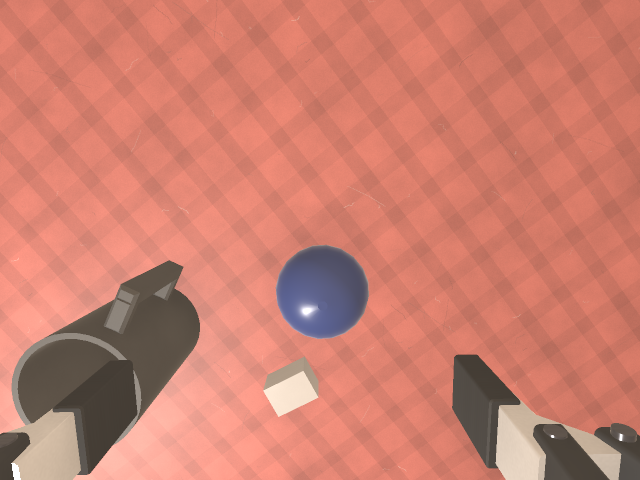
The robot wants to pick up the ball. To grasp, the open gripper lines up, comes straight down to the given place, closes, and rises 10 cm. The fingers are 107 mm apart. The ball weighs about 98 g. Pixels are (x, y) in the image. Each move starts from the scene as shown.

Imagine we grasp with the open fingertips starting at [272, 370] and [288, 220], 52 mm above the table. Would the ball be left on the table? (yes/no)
yes

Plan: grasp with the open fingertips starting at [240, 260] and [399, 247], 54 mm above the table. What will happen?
It slips out as the fingers close.

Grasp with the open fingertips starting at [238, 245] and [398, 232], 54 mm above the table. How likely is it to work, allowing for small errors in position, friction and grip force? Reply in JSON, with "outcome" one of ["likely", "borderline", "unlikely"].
{"outcome": "unlikely"}

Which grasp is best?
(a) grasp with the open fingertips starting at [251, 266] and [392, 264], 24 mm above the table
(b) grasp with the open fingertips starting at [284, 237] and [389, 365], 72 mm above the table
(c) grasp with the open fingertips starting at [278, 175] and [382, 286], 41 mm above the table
(a)

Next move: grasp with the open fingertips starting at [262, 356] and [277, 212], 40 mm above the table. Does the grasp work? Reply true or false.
false
